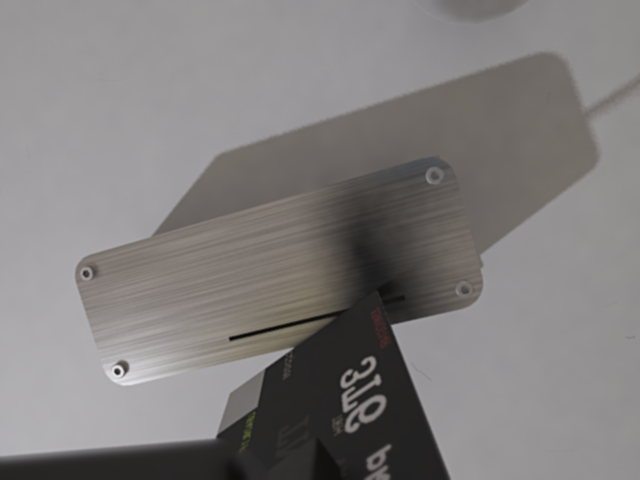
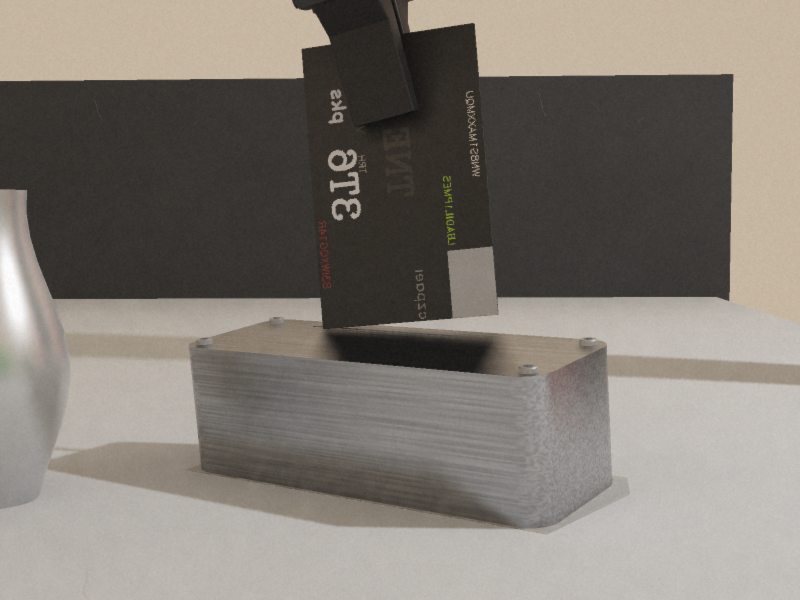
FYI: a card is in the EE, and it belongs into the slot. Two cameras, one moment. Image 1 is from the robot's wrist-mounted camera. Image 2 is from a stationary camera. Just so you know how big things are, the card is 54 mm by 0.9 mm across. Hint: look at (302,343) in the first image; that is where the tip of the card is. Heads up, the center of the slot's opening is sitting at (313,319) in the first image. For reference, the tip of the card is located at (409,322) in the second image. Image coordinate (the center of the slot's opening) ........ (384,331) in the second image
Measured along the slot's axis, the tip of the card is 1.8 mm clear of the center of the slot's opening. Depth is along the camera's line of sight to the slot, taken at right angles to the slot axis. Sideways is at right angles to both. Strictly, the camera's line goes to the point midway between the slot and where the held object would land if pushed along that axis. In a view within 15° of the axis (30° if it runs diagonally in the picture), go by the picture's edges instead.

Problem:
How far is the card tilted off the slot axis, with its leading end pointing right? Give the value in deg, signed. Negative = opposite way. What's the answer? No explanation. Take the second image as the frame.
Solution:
0.4

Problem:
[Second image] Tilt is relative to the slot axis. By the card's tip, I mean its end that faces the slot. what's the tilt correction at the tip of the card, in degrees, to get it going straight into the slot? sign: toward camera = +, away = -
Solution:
-11.6°

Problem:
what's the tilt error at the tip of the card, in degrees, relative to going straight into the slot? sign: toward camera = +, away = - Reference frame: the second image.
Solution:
+11.6°

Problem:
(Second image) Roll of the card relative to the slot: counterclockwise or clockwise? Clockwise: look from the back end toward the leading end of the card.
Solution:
counterclockwise

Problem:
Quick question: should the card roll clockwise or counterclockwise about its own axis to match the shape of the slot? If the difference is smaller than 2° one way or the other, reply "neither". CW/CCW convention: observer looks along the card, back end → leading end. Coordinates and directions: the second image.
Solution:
clockwise

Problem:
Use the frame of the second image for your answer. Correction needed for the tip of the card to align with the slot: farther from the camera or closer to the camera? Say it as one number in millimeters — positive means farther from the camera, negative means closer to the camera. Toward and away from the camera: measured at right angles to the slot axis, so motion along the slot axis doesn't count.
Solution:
-2
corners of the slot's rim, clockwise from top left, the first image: (231,336), (401,295), (402,300), (232,340)
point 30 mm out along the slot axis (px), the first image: (292,354)
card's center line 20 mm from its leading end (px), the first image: (300,378)
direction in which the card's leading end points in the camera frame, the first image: [-0.01, -0.23, 0.97]
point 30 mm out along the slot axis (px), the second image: (376,230)
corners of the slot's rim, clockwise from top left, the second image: (314,326), (317,325), (460,335), (458,336)
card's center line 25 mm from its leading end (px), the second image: (402,238)
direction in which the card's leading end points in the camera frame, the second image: [0.08, 1.00, -0.03]
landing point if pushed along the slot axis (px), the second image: (409,328)
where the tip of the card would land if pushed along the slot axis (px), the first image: (303,341)
